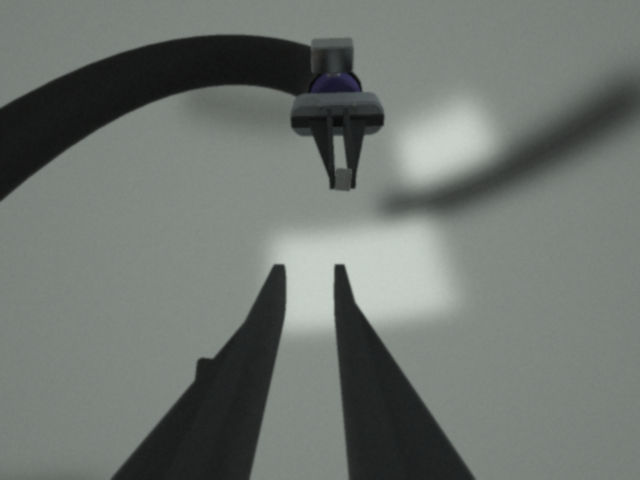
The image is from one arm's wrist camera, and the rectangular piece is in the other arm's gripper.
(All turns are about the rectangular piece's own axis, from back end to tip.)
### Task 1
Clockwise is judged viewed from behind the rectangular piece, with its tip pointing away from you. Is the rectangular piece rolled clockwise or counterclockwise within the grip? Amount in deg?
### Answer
Counterclockwise, 6.2°

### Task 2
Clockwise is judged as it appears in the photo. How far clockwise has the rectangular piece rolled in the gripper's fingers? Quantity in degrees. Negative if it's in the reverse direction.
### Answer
+6.2

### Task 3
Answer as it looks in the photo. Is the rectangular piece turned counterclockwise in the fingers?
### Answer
No

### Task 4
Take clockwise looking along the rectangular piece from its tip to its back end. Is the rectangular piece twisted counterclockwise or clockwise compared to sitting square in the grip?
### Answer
Clockwise
